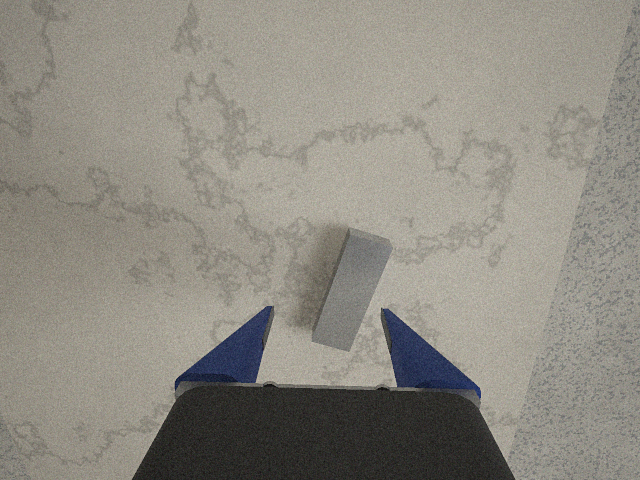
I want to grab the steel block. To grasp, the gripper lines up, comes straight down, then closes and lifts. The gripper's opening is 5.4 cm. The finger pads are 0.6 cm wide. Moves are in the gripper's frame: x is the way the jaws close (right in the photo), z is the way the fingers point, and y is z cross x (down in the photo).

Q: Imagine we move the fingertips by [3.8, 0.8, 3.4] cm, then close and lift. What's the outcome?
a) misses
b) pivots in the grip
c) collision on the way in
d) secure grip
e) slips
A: c

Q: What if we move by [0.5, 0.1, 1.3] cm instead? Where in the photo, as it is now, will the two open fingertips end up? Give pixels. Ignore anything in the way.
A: [286, 298] and [385, 300]

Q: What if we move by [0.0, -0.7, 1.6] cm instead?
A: [278, 283] and [377, 285]

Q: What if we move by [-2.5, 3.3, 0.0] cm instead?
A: [231, 361] and [330, 364]

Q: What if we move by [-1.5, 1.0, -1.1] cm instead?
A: [242, 339] and [352, 342]

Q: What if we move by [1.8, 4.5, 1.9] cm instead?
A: [312, 357] and [400, 359]
